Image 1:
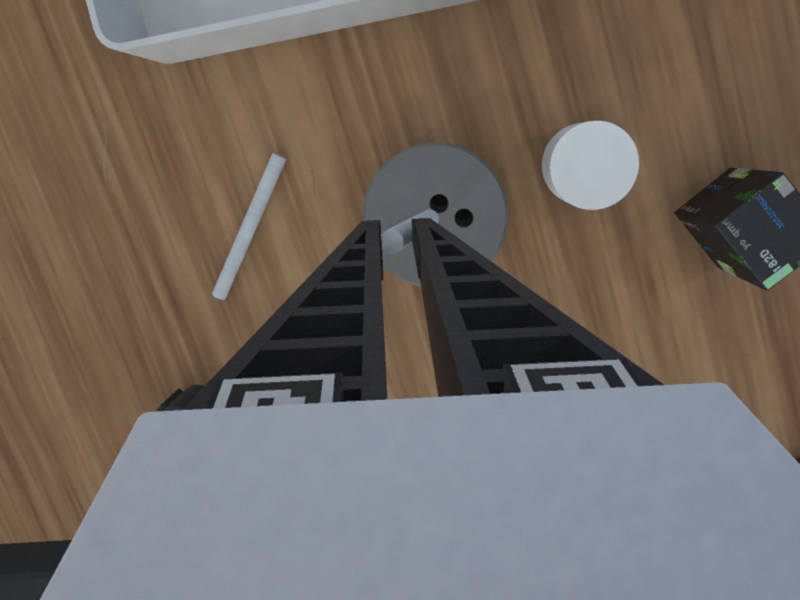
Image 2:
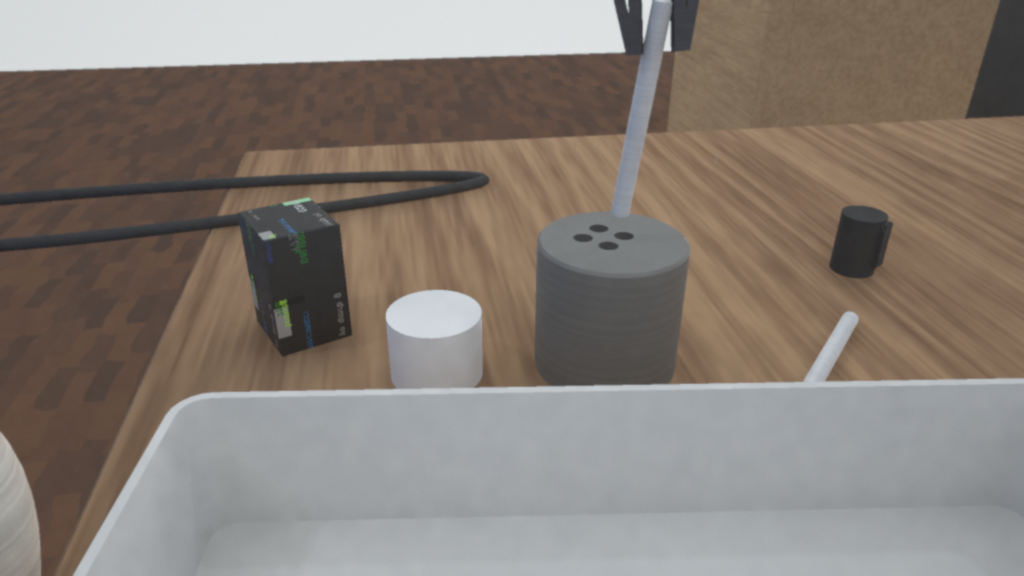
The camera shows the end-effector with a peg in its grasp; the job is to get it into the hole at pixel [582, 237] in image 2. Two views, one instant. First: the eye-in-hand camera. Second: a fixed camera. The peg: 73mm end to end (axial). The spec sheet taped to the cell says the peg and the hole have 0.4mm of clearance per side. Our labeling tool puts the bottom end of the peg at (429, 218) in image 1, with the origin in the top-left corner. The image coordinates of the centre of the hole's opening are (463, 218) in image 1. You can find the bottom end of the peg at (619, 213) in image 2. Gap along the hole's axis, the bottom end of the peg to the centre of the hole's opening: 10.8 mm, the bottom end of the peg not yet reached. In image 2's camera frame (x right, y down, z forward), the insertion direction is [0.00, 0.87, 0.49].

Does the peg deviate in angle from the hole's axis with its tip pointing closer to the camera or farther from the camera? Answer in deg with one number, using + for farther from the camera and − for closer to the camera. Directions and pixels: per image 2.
1
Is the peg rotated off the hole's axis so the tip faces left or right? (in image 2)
Left
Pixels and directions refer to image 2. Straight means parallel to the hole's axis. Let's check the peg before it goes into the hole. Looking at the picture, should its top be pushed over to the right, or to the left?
Left
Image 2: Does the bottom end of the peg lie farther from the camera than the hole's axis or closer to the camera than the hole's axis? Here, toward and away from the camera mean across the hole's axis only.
Closer
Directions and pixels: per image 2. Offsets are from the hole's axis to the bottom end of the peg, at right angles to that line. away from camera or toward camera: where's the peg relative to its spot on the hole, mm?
toward camera, 1 mm
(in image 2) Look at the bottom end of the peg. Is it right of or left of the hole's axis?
Right
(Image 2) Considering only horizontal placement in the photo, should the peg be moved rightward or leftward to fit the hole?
It should be moved leftward.
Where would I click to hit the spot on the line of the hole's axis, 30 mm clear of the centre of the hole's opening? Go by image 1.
(465, 227)
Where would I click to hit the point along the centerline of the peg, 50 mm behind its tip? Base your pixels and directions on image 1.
(405, 232)
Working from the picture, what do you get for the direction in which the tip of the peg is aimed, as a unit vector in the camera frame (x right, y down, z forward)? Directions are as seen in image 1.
[0.18, -0.20, 0.96]
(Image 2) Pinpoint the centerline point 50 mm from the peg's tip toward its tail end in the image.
(648, 73)
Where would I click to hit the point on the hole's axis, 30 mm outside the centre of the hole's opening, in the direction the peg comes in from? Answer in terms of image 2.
(587, 159)
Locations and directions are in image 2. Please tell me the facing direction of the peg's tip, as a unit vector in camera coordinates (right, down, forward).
[-0.11, 0.85, 0.51]
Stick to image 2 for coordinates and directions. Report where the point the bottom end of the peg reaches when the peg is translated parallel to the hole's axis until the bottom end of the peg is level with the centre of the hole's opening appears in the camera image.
(617, 241)
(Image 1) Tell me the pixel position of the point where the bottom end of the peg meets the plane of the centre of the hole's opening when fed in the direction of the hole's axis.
(430, 215)
